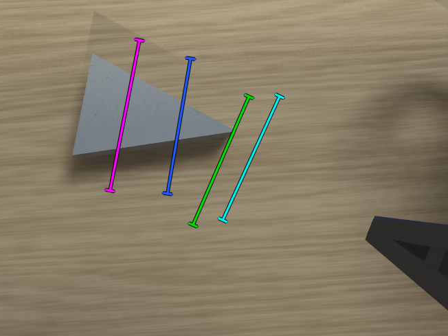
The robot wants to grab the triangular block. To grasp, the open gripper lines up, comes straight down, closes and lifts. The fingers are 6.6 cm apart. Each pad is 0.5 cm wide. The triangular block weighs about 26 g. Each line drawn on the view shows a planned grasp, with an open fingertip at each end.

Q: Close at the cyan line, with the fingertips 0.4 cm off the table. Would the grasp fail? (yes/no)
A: yes
